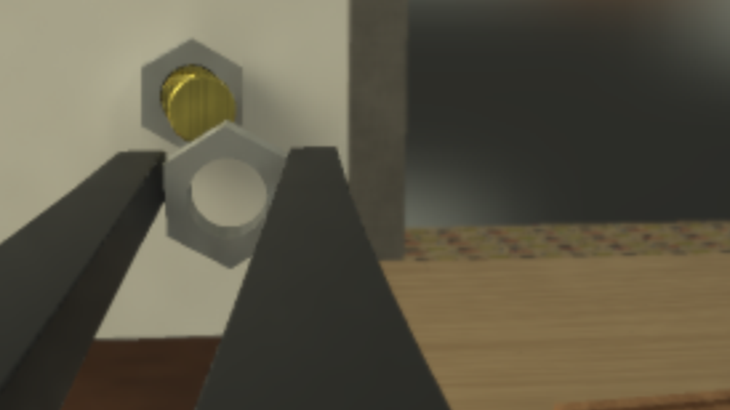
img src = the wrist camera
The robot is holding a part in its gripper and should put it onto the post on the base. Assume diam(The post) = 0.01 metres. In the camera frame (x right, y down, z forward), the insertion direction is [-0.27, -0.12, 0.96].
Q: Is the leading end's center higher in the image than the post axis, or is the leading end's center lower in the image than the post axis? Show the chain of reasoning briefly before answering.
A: Leading end at [229, 188], post at [201, 110]
Gap along the axis ≈ 11.3 mm
Pushed straight on, it lands at [223, 178]
Its miss has a component of 68.8 px down in the image
Scale that way ≈ 7.09 px/mm
Offset = 68.8 / 7.09 = 9.7 mm
Final answer: Lower

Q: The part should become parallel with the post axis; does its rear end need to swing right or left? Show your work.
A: Leading end at [229, 188]
10 mm back along its center line: [226, 200]
If it were straight, that would be at [235, 199]
The difference has a component of 8.8 px left
At about 7.85 px/mm, that's 8.8 / 7.85 = 1.1 mm
Its rear end leans asin(1.1 / 10) = 6° that way, so its leading end points right
Final answer: Right

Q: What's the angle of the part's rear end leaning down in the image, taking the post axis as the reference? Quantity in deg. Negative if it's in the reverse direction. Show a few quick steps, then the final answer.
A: Leading end at [229, 188]
10 mm back along its center line: [226, 200]
If it were straight, that would be at [235, 199]
The difference has a component of 0.4 px down in the image
At about 7.84 px/mm, that's 0.4 / 7.84 = 0.1 mm
Its rear end leans asin(0.1 / 10) = 1° that way, so its leading end points up in the image
Final answer: +1
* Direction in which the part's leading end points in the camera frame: [-0.16, -0.13, 0.98]
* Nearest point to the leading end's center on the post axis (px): [206, 116]
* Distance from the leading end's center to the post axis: 10.1 mm
